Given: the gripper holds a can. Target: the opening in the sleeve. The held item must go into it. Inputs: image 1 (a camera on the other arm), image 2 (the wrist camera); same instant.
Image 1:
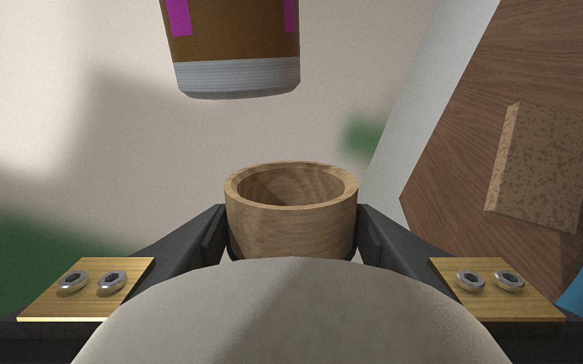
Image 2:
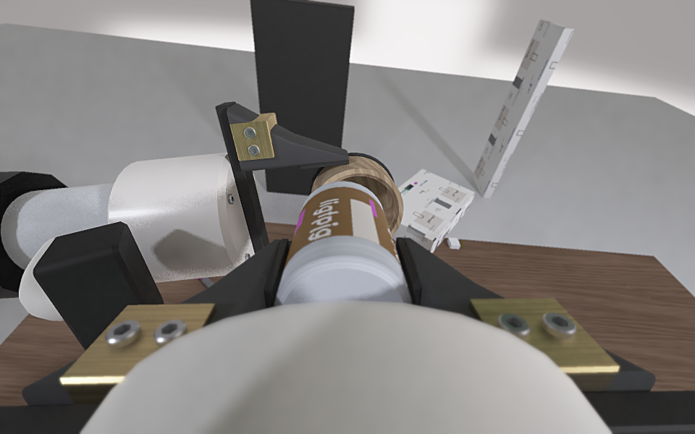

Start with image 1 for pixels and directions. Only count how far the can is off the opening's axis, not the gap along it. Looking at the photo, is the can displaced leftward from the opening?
Yes
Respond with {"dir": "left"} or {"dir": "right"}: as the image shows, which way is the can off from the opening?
{"dir": "left"}
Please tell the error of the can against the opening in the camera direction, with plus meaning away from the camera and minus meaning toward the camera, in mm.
-8.2 mm
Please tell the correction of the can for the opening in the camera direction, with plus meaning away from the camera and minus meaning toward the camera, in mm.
+8.2 mm
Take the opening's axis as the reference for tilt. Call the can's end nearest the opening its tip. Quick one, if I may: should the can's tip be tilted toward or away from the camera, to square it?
Toward
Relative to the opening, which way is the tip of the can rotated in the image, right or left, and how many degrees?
Right, 2 degrees
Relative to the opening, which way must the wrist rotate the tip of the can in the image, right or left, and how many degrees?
Left, 2 degrees
